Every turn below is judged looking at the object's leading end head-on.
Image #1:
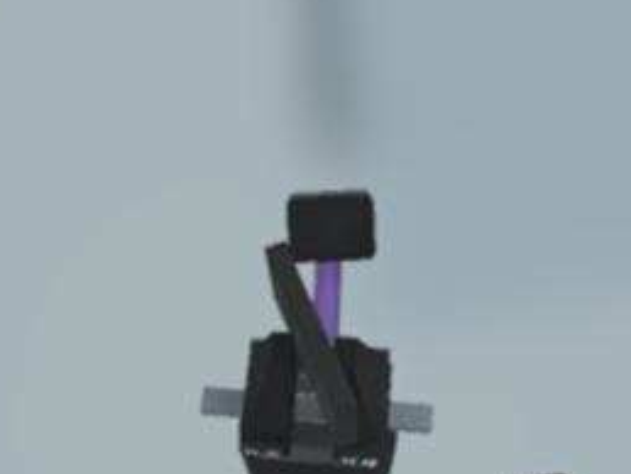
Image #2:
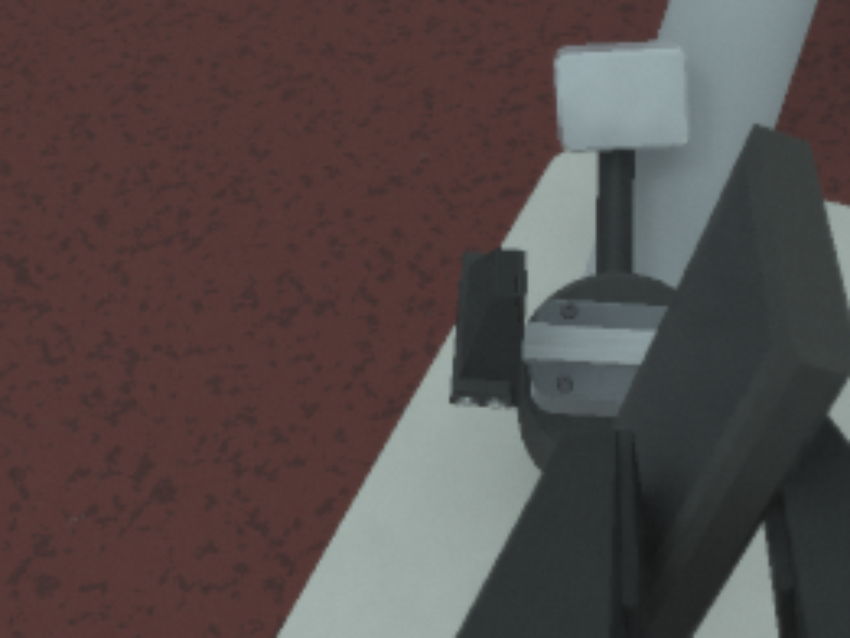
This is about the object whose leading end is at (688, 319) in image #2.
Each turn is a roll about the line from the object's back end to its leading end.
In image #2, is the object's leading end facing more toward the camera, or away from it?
away

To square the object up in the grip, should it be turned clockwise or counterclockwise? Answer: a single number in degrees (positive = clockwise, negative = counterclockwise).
27

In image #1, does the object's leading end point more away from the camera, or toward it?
toward

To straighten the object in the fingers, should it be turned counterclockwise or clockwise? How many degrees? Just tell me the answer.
27° clockwise
